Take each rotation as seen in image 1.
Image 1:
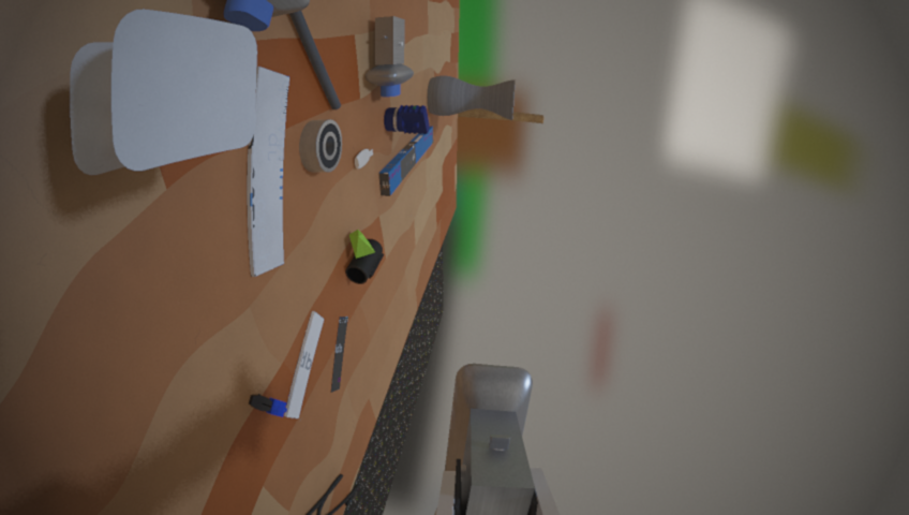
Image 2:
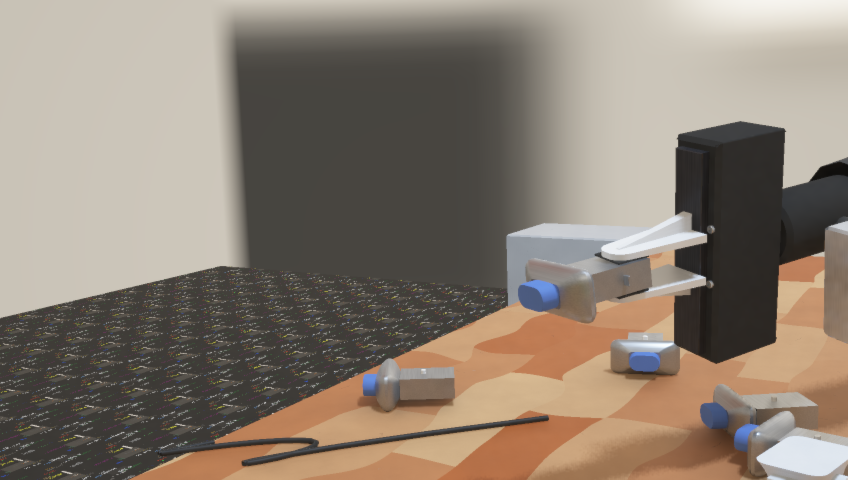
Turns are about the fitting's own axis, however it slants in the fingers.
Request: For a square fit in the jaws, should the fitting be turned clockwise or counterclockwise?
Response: Counterclockwise

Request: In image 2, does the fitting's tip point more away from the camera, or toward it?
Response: Toward
